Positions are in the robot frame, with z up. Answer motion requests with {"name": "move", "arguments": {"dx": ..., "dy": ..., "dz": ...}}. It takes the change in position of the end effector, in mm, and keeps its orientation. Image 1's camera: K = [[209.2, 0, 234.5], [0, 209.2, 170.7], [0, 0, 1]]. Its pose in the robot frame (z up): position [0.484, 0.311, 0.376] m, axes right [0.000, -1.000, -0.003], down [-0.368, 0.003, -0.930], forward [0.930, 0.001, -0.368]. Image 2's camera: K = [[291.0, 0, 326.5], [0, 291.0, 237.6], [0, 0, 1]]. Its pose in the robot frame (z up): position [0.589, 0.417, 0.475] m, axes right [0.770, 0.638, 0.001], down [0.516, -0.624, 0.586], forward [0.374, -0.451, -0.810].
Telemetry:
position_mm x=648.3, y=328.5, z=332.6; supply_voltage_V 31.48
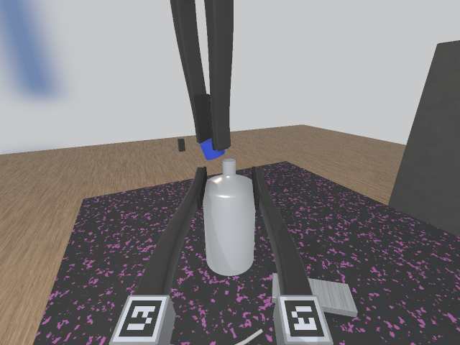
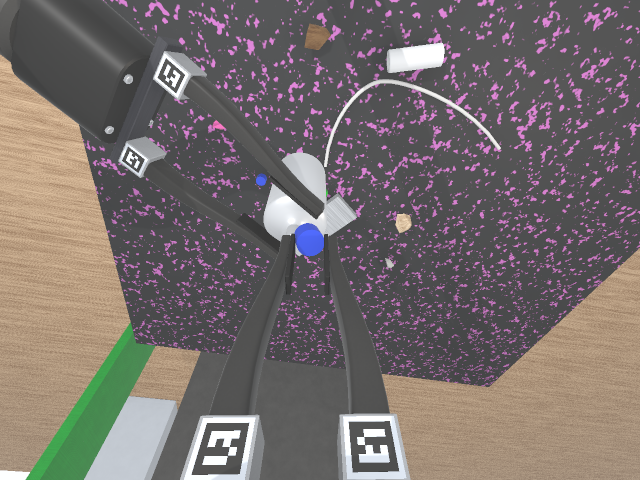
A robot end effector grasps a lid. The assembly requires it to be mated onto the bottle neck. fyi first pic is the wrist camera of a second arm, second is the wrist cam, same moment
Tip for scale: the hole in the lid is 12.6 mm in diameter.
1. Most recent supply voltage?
31.48 V
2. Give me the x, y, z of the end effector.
x=648.3, y=328.5, z=332.6
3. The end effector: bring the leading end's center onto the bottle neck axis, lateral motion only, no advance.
{"name": "move", "arguments": {"dx": -3.2, "dy": -11.0, "dz": 0.1}}
